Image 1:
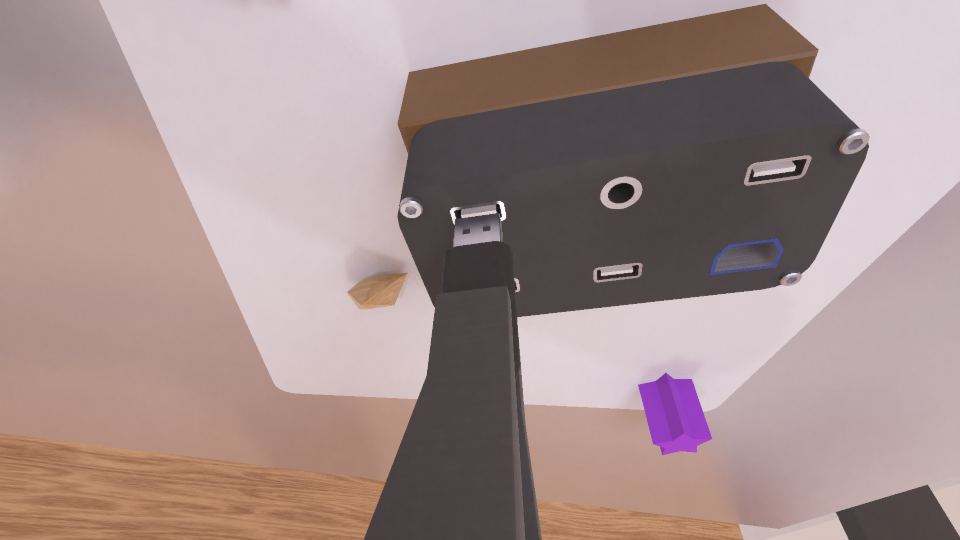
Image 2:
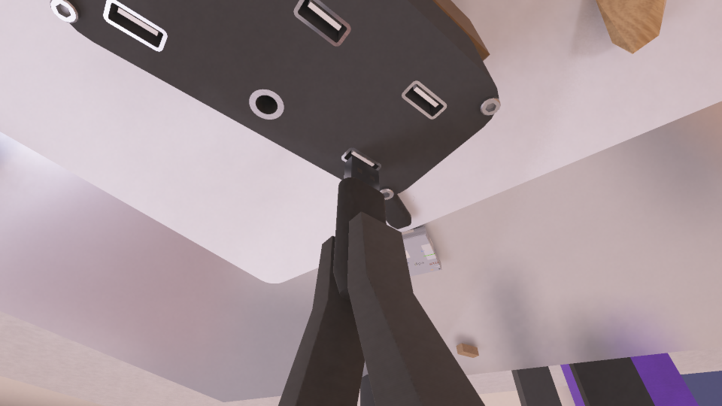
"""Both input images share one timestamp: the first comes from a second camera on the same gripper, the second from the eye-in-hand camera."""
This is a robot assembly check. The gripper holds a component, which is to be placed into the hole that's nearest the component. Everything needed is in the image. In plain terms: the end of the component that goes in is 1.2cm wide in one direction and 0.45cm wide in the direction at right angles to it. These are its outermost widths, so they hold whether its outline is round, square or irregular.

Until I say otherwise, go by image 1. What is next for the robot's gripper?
It's lined up and straight, so slide it straight in.
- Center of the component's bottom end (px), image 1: (478, 221)
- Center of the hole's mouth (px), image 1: (478, 214)
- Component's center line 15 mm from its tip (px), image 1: (478, 262)
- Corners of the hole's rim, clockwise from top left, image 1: (453, 210), (499, 203), (502, 217), (457, 224)
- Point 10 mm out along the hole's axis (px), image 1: (478, 240)
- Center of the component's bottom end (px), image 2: (361, 167)
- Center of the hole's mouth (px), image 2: (361, 162)
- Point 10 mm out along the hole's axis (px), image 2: (361, 181)
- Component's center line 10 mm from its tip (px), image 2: (362, 187)
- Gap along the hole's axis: 2.9 mm
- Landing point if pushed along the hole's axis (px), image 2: (361, 161)
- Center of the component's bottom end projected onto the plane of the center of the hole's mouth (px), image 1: (478, 214)
